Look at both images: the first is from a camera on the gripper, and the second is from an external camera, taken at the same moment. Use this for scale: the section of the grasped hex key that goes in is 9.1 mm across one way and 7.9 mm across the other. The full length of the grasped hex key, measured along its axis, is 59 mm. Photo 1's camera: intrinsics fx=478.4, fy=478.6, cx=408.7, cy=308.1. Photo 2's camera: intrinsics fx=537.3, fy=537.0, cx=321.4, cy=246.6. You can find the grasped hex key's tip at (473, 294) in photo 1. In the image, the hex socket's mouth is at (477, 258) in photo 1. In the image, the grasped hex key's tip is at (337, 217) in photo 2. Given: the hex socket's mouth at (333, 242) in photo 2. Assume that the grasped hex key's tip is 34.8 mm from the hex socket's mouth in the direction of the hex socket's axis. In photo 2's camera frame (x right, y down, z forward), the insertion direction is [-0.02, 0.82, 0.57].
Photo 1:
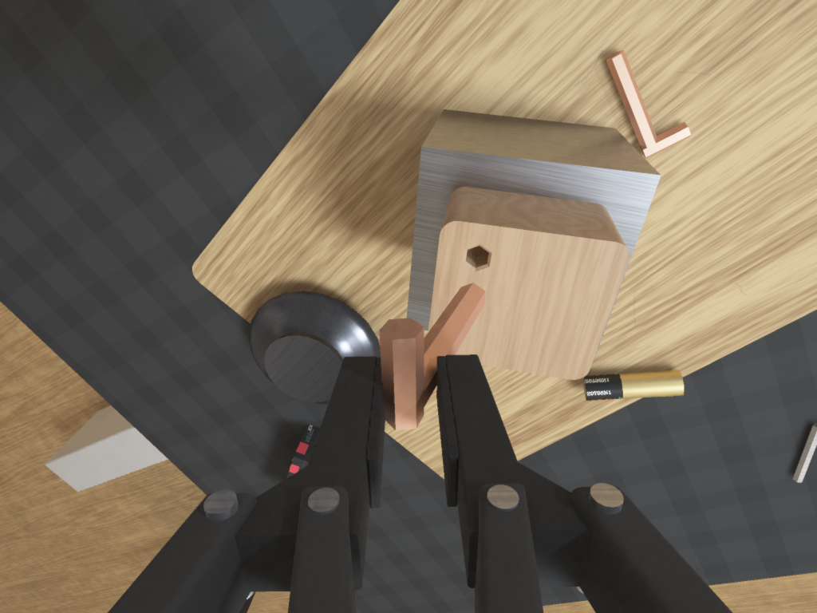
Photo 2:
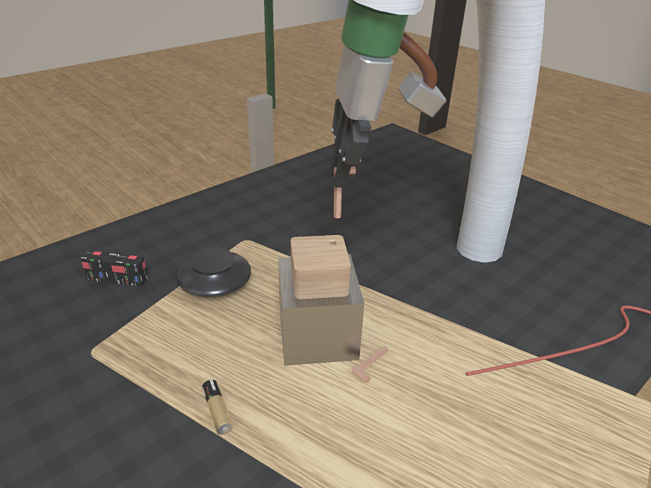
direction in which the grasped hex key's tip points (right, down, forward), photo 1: [0.39, -0.46, 0.80]
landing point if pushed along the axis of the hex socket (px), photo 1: (478, 248)
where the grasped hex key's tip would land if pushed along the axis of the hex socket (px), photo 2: (336, 241)
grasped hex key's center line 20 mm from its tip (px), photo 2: (337, 200)

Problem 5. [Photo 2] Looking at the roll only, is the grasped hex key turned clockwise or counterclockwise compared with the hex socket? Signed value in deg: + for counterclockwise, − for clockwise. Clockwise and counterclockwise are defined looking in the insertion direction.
6
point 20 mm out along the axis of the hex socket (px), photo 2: (333, 228)

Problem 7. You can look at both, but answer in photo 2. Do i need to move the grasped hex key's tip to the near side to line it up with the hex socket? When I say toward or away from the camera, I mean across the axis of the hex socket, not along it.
yes

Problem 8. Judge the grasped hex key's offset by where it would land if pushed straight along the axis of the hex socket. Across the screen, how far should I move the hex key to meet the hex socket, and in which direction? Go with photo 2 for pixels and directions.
3.8 mm to the left

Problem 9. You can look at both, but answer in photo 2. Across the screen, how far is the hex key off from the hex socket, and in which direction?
3.8 mm to the right
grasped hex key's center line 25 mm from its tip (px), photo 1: (447, 334)
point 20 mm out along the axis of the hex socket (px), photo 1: (474, 283)

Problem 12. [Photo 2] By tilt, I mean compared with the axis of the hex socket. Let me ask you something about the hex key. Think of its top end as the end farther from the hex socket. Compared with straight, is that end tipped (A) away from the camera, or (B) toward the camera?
A

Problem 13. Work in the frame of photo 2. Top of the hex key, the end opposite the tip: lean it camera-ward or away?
Camera-ward

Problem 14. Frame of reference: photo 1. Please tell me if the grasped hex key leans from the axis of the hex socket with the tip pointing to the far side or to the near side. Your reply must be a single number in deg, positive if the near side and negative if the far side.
-2
